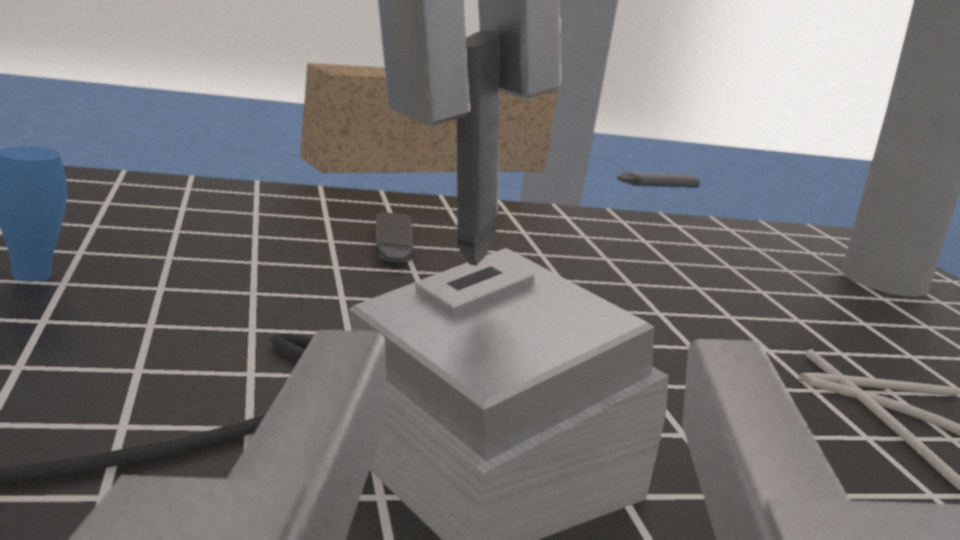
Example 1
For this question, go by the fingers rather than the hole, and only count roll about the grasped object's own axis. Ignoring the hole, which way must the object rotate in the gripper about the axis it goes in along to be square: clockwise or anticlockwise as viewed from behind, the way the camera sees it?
clockwise
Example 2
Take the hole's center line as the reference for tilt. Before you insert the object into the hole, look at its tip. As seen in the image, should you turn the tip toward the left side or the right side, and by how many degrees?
The right side, 2 degrees
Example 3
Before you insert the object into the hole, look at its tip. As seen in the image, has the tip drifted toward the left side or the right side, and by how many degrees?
The left side, 2 degrees
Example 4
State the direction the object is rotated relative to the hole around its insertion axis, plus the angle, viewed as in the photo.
counterclockwise, 29°
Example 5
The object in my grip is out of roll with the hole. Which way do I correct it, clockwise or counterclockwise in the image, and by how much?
Clockwise, by 29°.
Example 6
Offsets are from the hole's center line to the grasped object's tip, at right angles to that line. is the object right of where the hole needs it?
yes
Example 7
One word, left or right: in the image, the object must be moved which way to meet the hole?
left
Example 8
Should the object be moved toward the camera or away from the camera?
away from the camera
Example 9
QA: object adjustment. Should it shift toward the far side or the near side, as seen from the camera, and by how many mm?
Far side, 3.0 mm
